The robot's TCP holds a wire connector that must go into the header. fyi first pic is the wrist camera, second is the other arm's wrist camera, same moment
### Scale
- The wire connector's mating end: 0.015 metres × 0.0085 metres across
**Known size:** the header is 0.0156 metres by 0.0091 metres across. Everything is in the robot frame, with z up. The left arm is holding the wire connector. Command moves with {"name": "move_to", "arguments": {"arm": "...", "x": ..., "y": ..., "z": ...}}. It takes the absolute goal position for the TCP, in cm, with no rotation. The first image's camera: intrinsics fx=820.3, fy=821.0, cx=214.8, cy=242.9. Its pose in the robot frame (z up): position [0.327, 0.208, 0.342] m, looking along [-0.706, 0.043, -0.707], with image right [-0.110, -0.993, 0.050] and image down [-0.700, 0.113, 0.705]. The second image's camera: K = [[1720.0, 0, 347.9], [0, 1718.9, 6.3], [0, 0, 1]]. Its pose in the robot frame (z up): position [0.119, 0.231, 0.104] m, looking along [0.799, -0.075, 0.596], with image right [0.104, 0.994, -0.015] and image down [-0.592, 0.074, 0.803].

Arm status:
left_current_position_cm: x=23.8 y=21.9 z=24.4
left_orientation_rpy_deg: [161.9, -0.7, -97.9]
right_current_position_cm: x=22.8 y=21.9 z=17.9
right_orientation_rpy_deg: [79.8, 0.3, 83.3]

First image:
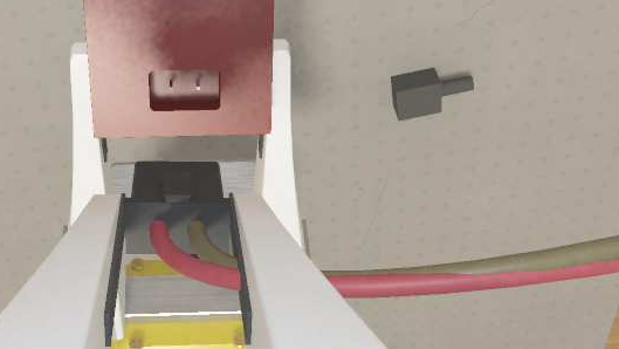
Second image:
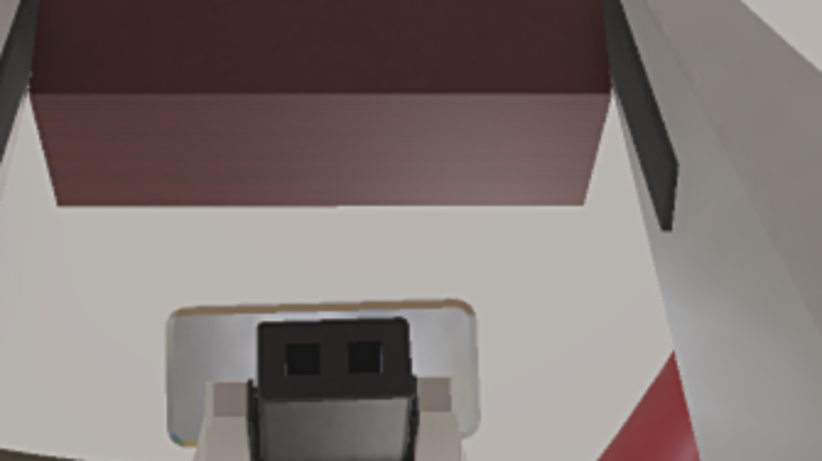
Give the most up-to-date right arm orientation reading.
[79.8, 0.3, 83.3]

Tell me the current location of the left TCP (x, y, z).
x=23.8 y=21.9 z=24.4

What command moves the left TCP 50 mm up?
{"name": "move_to", "arguments": {"arm": "left", "x": 23.8, "y": 21.9, "z": 29.4}}

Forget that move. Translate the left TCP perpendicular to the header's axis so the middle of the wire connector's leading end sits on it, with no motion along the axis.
{"name": "move_to", "arguments": {"arm": "left", "x": 24.3, "y": 21.6, "z": 24.2}}
